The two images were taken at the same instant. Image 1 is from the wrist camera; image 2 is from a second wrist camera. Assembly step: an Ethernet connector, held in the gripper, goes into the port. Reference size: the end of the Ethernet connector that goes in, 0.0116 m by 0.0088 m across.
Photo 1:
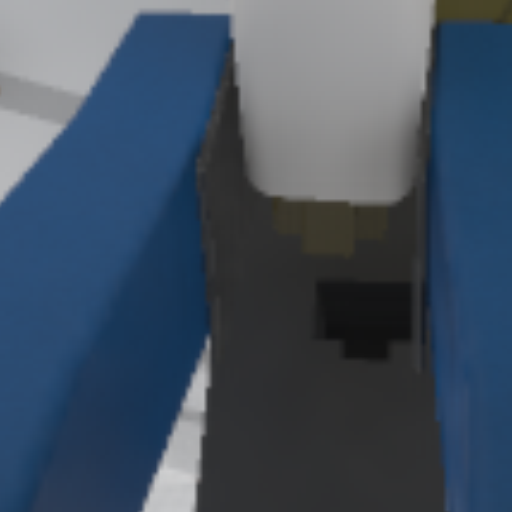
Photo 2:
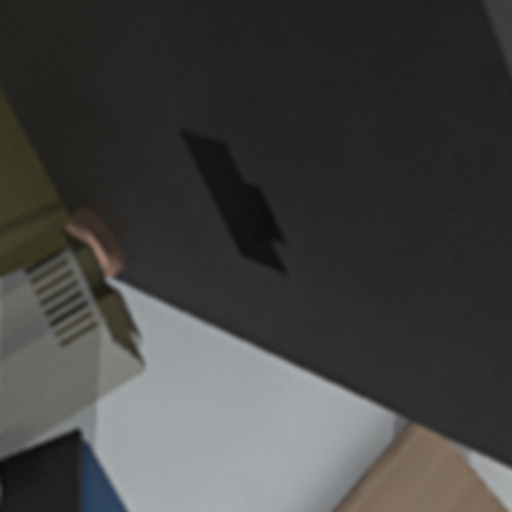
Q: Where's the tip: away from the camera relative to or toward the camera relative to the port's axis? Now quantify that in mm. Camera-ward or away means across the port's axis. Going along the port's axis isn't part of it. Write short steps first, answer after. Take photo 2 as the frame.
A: Photo 2: tip at x=102, y=295, port at x=233, y=202
Photo 1: tip at x=333, y=210, port at x=368, y=310
Let g be the gap along the axis, d the offset away from photo 2's camera, and s the offset downward in photo 2
s ≈ -0.2 mm
In photo 2 it looks 12.2 mm out along the axis: 0.94 g + 0.34 d = 12.2
In photo 1 it looks 11.0 mm out along the axis: 0.33 g + 0.9 d - 0.28 s = 11.0
Solving: g = 9.9 mm, d = 8.5 mm
=> Away, 8.5 mm
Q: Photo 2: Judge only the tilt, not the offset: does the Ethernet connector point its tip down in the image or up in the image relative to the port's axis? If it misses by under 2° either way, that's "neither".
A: Down
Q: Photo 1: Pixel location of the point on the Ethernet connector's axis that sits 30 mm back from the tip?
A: x=334, y=57
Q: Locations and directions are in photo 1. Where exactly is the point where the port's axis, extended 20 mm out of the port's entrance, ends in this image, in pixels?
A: x=359, y=243
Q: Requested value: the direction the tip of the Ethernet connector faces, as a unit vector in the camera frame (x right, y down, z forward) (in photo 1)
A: [-0.06, 0.47, 0.88]
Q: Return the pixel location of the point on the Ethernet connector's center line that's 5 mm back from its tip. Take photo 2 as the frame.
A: x=48, y=328
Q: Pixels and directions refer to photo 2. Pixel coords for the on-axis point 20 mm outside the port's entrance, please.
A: x=20, y=360
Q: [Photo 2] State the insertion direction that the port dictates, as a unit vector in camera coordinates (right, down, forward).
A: [0.78, -0.59, 0.18]
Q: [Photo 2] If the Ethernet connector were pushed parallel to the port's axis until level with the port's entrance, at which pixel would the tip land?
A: x=201, y=222
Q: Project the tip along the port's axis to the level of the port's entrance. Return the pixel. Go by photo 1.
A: x=338, y=244
